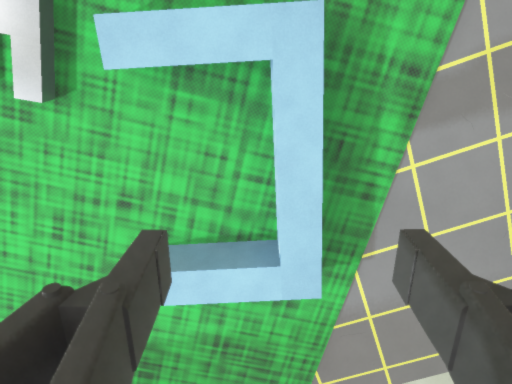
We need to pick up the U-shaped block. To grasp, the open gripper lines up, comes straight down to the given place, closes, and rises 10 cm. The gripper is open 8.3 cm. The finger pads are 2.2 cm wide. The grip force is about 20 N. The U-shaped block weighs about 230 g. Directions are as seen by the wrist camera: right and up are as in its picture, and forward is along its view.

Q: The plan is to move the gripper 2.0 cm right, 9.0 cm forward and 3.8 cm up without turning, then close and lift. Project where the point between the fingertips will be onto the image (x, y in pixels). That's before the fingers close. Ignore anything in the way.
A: [304, 168]

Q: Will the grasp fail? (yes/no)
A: no

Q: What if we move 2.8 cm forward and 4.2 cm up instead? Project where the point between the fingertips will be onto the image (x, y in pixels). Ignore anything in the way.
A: [278, 151]
